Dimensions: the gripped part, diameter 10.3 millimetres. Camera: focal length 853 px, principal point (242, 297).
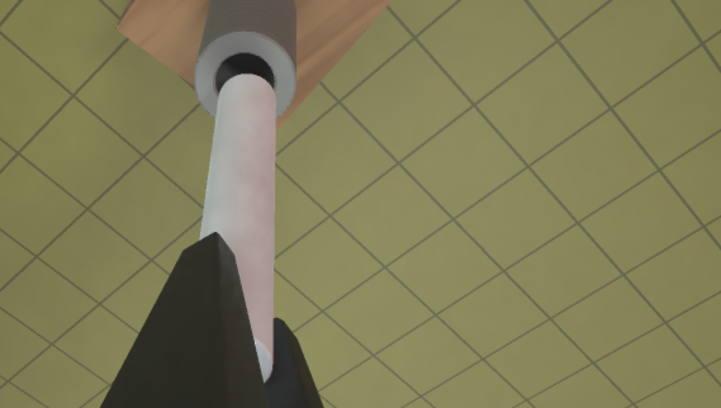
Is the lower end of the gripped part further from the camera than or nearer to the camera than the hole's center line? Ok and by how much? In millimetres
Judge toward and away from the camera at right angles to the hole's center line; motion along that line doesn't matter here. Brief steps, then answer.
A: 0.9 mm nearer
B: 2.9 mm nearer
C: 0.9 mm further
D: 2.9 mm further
Tip at (247, 101), hole at (244, 82)
Gap along the axis ≈ 5.8 mm
Pushed straight in, it lands at (248, 87)
Its miss has a component of 4.5 px further from the camera
Scale that way ≈ 5.13 px/mm
Offset = 4.5 / 5.13 = 0.9 mm
So: C
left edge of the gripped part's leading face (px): (218, 98)
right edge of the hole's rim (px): (274, 86)
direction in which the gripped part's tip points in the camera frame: [0.04, -0.62, 0.79]
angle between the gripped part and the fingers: 7°
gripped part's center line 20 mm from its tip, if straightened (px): (241, 154)
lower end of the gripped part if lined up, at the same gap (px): (243, 96)
